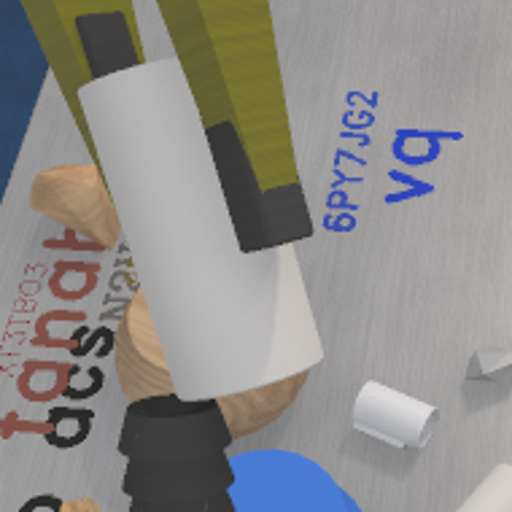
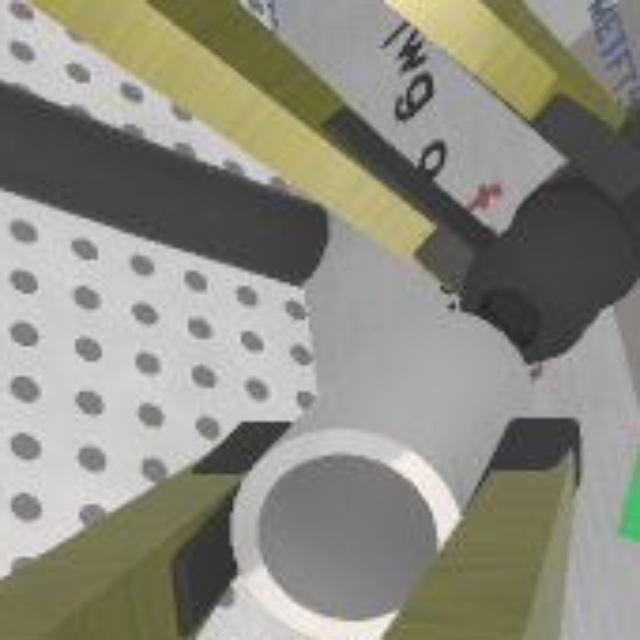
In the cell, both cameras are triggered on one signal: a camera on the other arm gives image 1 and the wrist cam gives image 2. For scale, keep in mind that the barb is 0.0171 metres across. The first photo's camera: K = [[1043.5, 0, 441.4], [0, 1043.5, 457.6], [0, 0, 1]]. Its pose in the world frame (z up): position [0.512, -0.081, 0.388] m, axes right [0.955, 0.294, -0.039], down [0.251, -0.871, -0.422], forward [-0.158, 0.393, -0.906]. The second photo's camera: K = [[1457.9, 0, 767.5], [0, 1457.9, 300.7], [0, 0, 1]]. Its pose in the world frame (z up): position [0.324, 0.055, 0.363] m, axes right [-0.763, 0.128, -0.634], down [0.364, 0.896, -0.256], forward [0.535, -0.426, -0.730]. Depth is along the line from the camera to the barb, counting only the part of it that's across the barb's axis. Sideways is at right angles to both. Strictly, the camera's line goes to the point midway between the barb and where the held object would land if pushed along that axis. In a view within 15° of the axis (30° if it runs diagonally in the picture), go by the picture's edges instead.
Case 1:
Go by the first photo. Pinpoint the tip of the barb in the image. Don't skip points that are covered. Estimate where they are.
(172, 405)
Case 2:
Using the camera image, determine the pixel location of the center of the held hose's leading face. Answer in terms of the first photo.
(252, 377)
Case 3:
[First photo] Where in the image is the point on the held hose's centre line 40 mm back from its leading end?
(168, 105)
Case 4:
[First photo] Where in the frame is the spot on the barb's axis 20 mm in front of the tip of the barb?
(161, 271)
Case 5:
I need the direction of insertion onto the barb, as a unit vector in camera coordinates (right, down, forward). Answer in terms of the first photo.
[0.00, 0.95, 0.32]
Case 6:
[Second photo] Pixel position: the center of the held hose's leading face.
(444, 394)
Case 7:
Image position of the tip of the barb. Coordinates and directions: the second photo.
(508, 318)
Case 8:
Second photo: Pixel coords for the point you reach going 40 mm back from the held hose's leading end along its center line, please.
(359, 521)
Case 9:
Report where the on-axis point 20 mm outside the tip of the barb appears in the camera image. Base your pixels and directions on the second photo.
(443, 388)
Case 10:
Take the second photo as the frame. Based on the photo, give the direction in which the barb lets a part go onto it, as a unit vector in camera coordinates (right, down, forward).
[0.21, -0.38, 0.90]
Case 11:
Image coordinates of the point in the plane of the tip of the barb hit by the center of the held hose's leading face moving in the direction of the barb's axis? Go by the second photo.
(456, 380)
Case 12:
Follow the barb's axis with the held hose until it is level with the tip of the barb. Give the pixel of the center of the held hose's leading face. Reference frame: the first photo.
(253, 403)
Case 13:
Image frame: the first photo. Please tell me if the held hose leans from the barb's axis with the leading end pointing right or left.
right
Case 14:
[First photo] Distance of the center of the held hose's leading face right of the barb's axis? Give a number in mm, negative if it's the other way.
12.0
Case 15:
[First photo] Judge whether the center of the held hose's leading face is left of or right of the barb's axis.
right
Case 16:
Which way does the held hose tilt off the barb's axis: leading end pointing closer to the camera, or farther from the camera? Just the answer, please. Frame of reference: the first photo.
closer
